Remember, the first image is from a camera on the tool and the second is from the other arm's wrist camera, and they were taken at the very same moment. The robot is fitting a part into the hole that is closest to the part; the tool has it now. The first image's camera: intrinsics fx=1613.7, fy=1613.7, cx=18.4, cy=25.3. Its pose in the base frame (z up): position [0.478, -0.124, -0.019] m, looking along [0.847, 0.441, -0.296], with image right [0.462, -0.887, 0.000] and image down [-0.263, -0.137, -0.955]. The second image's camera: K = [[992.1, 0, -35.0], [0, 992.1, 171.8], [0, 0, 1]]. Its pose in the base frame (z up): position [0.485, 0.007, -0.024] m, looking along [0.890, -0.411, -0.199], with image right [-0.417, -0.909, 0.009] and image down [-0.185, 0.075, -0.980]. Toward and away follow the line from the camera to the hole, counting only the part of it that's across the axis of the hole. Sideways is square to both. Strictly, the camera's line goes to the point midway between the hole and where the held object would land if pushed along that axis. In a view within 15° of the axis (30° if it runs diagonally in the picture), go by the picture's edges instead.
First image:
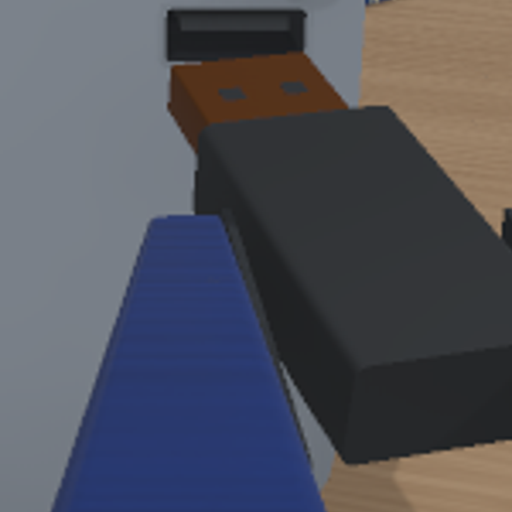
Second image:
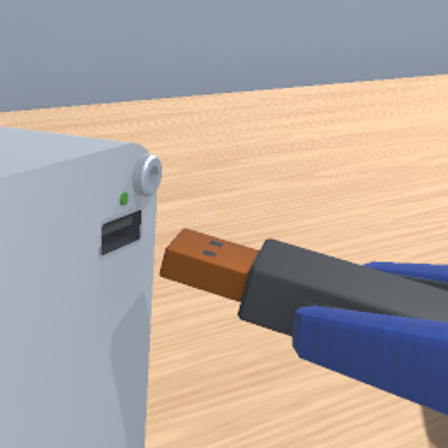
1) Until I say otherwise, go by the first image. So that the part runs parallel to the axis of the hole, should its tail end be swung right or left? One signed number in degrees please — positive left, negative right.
+8
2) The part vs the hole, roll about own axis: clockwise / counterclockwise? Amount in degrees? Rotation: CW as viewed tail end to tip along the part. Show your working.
Across its tip, its midline runs from [168, 87] to [302, 73]
Matched to the hole, that would run from [168, 87] to [302, 73]
So it's rolled about 0°
=> 0°
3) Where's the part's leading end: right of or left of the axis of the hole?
left
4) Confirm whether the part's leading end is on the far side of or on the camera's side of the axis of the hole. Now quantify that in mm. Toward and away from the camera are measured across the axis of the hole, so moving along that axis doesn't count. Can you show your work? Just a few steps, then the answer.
The first image: tip at [236, 80], hole at [235, 35]
The second image: tip at [171, 251], hole at [121, 232]
Let g be the gap along the axis, d the offset away from the first image's camera, and s the offset to the right in the first image
s ≈ -1.4 mm
In the first image it looks 3.5 mm out along the axis: 0.33 g + 0.94 d + 0.01 s = 3.5
In the second image it looks 7.6 mm out along the axis: 0.89 g + 0.29 d + 0.35 s = 7.6
Solving: g = 8.9 mm, d = 0.6 mm
=> far side, 0.6 mm
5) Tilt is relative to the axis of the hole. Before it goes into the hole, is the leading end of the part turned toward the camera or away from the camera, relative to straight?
toward
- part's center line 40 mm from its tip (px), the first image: [457, 393]
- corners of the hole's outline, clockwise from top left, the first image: [166, 8], [306, 8], [303, 61], [165, 61]
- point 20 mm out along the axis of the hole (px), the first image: [268, 113]
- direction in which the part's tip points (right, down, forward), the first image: [-0.23, -0.46, 0.85]
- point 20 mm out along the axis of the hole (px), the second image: [246, 255]
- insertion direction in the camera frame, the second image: [-0.79, -0.13, 0.60]
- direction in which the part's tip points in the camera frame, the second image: [-0.89, -0.27, 0.35]
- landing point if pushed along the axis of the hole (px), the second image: [117, 240]
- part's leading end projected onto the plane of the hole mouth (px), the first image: [223, 47]
